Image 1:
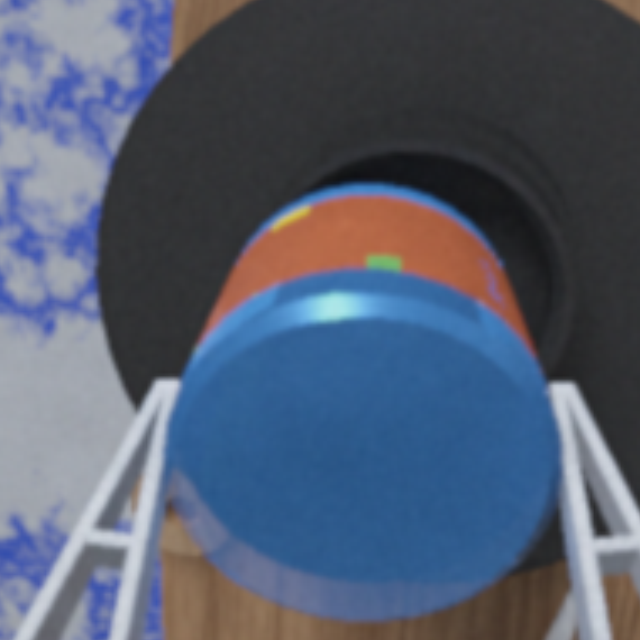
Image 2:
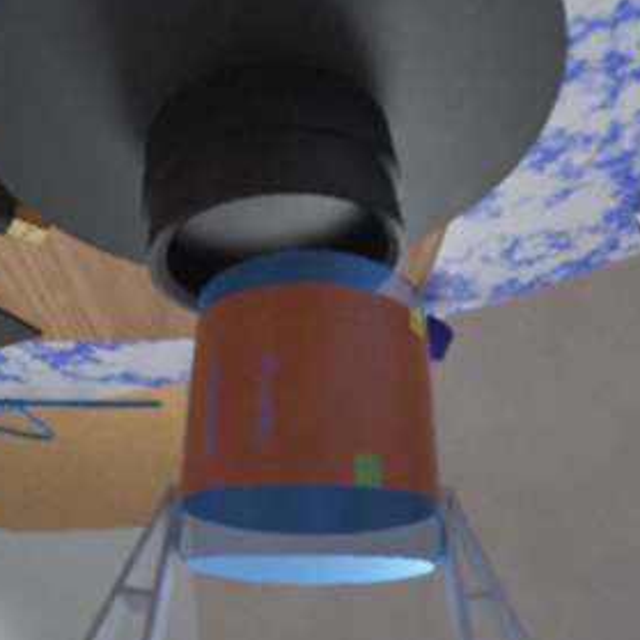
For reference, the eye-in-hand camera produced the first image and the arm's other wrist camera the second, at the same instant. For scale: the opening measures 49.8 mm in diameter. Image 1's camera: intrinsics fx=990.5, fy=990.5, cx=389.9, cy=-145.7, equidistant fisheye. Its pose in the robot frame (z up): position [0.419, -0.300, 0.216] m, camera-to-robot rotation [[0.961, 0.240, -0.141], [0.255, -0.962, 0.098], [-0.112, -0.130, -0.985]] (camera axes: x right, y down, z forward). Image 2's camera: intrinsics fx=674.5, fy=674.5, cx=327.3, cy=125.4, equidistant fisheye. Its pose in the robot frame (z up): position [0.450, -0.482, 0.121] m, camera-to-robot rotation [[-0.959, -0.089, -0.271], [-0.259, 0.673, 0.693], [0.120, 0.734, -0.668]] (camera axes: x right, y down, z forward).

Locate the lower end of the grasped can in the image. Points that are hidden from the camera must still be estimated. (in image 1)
[369, 315]

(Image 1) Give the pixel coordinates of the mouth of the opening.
[411, 297]

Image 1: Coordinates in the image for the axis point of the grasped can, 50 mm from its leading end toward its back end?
[363, 460]

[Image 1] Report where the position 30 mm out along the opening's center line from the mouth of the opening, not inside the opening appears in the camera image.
[393, 358]

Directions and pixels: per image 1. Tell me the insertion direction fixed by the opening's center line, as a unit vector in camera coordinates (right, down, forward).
[0.11, 0.13, 0.99]

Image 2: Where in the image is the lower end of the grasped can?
[311, 307]

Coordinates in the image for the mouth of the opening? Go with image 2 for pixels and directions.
[278, 268]

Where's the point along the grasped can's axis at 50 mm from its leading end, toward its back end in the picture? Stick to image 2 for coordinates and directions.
[309, 544]

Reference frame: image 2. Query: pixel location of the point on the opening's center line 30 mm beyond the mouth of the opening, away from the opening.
[291, 396]

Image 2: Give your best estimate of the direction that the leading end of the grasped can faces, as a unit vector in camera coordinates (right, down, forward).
[0.00, -0.71, 0.70]

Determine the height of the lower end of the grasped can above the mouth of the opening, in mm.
10.5 mm

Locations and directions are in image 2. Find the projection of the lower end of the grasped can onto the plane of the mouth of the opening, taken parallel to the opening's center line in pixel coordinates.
[306, 265]

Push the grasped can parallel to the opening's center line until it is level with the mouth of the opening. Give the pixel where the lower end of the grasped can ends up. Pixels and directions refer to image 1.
[377, 297]

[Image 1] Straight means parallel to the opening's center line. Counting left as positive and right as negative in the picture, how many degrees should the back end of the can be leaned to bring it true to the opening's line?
7°

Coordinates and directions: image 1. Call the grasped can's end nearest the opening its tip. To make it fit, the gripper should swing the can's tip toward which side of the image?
Right

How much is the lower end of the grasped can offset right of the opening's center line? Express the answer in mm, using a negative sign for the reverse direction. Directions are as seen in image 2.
6.2

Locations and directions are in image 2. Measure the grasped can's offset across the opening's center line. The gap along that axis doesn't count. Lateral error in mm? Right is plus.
6.2 mm
